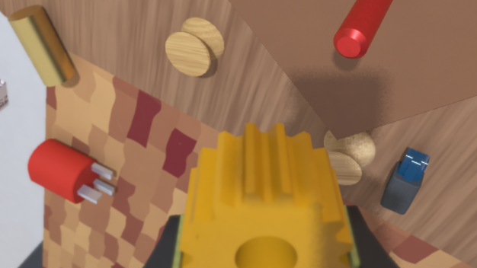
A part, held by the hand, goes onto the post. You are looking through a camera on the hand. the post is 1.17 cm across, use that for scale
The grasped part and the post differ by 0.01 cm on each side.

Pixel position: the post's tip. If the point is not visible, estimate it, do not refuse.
(348, 47)

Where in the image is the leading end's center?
(262, 182)

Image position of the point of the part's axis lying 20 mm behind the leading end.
(265, 248)

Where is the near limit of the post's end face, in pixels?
(353, 38)

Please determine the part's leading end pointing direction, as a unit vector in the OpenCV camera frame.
[-0.02, -0.50, 0.87]

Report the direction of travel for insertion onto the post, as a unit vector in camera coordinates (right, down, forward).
[0.42, -0.59, 0.69]

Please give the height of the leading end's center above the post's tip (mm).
66.8 mm

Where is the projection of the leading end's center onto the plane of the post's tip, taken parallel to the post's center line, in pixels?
(348, 35)

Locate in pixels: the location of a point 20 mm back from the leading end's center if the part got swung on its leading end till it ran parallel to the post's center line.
(222, 252)

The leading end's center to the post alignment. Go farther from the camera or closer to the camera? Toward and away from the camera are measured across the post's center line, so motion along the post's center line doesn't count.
Farther

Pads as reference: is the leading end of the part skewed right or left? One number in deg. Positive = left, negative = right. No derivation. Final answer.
0

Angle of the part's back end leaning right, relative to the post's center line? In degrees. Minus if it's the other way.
20

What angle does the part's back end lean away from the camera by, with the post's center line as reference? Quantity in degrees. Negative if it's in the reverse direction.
-19

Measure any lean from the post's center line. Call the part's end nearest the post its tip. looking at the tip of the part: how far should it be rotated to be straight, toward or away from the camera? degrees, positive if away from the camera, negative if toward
-19°

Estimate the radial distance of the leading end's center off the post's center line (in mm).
4.5 mm
